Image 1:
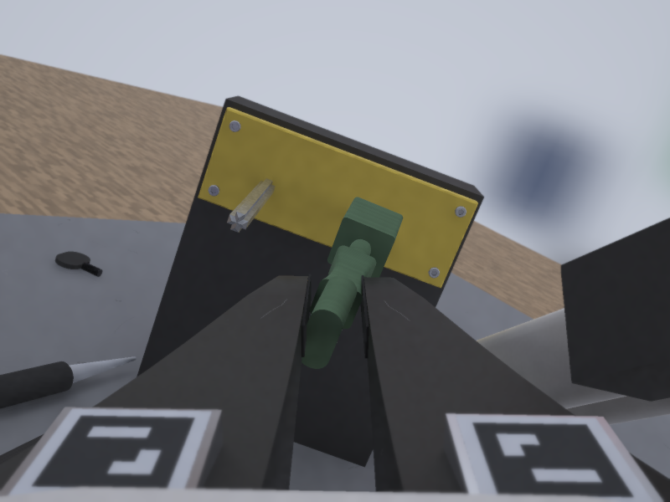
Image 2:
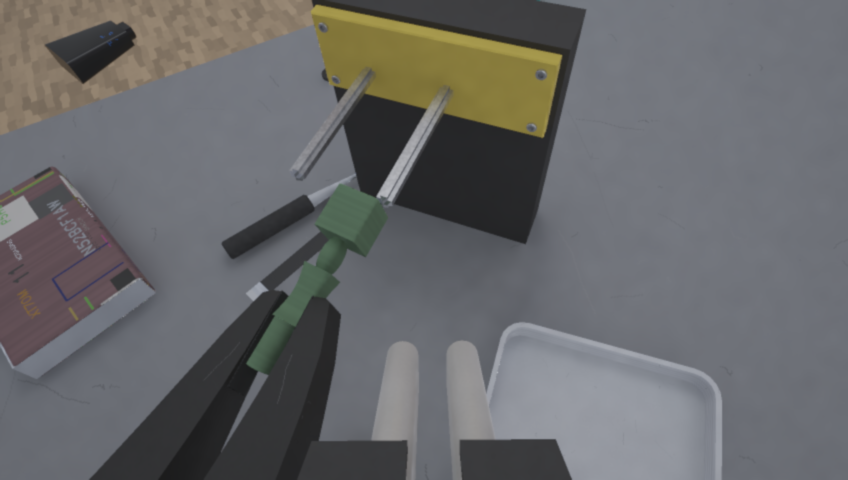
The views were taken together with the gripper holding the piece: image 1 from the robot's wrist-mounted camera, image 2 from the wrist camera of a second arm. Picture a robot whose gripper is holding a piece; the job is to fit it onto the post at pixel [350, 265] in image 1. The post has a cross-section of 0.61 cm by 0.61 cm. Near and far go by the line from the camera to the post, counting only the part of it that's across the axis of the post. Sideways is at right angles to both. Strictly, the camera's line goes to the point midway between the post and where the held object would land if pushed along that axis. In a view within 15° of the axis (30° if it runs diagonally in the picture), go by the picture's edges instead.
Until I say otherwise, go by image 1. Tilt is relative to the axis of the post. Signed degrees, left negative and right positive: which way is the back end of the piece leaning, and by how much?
-10°
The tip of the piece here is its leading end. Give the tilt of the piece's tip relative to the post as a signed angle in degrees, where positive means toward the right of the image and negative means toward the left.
+10°
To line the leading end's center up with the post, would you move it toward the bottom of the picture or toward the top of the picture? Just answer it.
down
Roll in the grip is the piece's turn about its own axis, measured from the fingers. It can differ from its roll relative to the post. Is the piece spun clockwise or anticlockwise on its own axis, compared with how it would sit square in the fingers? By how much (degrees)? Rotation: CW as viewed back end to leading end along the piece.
18° clockwise
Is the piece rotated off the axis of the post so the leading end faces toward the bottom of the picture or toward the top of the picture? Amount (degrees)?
10° up
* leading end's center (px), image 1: (370, 227)
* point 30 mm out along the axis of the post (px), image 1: (347, 296)
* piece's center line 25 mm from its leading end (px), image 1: (353, 265)
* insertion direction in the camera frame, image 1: [0.05, -0.26, 0.96]
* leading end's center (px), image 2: (364, 200)
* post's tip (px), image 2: (382, 204)
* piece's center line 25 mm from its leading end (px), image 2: (325, 266)
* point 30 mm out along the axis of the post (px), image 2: (344, 271)
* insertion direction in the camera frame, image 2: [0.38, -0.78, 0.49]
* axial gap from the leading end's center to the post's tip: 11.0 mm
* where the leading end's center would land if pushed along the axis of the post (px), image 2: (379, 176)
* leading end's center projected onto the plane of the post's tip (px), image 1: (370, 219)
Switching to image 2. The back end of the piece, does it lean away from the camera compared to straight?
Yes
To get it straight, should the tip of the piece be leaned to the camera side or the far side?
Lean it 15° to the far side.
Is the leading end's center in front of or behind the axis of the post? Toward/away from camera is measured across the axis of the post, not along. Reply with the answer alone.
in front
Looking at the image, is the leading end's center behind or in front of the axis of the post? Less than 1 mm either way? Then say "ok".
in front
